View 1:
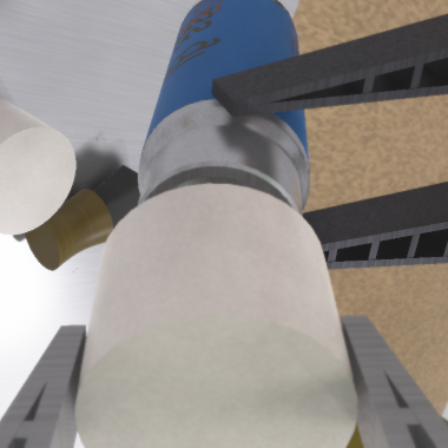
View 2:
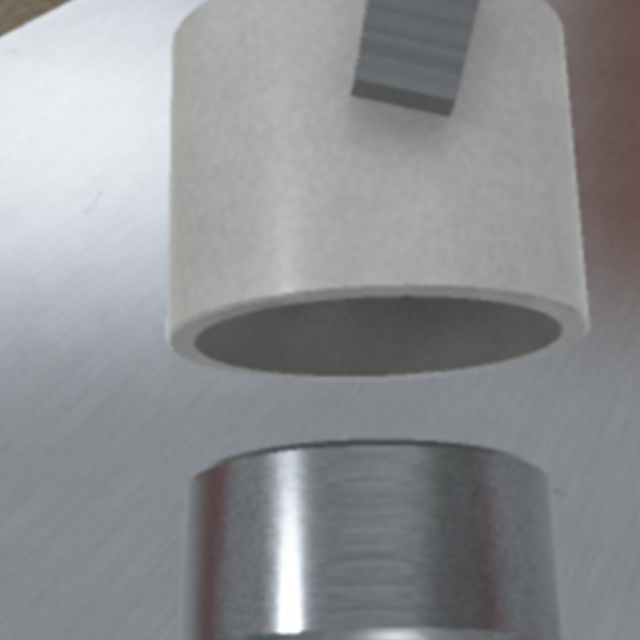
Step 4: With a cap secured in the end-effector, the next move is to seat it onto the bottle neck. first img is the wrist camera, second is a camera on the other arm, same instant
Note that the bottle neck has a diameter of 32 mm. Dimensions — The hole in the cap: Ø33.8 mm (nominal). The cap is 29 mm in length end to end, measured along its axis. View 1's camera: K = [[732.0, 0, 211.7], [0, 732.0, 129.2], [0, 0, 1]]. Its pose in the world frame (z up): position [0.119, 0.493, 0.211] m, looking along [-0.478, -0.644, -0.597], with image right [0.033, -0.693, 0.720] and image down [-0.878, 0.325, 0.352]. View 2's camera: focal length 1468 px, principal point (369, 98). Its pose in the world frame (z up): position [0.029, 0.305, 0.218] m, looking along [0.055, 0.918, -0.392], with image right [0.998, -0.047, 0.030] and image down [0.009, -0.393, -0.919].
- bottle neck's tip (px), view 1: (217, 236)
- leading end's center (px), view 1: (212, 276)
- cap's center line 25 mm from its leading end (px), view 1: (216, 394)
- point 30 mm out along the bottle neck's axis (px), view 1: (205, 355)
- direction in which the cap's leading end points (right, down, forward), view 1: [-0.02, -0.50, 0.87]
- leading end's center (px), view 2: (378, 341)
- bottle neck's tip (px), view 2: (368, 482)
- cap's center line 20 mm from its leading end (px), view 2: (370, 137)
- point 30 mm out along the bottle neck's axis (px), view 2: (363, 170)
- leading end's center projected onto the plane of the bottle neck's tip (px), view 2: (381, 482)
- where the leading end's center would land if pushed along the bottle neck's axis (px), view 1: (217, 231)
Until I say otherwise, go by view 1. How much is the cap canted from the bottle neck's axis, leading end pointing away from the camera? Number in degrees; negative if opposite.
-1
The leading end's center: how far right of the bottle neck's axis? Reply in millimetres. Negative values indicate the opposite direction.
0
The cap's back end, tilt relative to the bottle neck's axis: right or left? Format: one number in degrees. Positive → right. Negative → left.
5
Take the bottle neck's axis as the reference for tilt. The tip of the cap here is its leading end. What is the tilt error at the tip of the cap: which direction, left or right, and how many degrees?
Left, 5°
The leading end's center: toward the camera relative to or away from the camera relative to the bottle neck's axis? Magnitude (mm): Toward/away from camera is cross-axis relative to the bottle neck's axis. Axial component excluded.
toward, 1 mm
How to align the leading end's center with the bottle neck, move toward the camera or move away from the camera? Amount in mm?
away, 1 mm
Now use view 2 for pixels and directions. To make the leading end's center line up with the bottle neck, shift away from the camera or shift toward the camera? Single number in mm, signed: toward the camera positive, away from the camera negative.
0
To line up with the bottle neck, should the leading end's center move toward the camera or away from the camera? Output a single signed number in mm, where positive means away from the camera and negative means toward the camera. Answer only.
0
